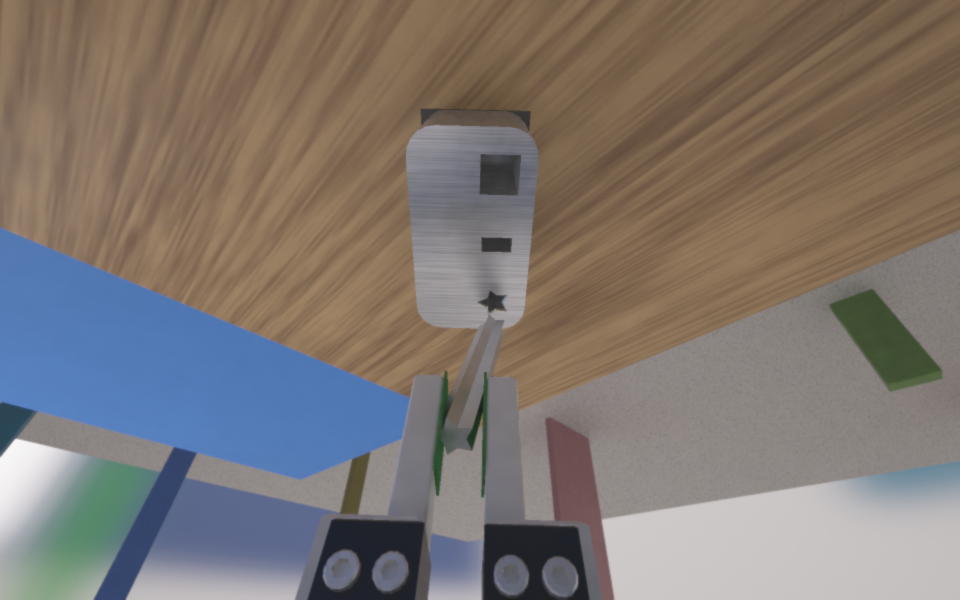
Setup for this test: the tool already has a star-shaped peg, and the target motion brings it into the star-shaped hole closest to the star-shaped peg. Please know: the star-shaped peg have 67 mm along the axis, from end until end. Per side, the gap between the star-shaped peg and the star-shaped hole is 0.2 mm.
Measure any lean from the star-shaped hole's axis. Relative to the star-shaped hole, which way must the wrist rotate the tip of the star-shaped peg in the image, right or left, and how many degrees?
Left, 8 degrees
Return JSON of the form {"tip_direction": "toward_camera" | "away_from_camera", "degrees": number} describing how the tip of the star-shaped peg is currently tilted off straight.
{"tip_direction": "away_from_camera", "degrees": 14}
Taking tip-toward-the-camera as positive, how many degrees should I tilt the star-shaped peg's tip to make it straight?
14 degrees
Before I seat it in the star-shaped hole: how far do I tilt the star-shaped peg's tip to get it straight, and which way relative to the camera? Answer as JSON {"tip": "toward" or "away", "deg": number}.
{"tip": "toward", "deg": 14}
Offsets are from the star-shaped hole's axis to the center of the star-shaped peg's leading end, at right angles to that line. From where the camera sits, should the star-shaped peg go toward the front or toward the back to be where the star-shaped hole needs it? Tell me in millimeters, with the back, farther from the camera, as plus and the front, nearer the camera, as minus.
-4.3 mm
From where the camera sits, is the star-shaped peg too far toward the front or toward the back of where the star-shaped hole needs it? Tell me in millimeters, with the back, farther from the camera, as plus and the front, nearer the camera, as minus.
+4.3 mm
